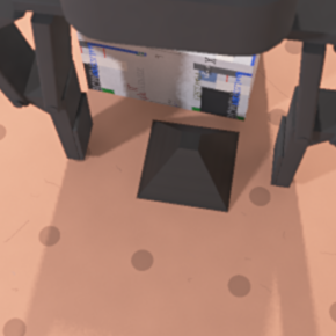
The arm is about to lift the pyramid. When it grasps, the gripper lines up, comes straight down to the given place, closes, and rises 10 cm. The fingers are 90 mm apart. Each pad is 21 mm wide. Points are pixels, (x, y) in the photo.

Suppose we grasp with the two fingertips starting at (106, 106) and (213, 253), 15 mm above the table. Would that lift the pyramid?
No
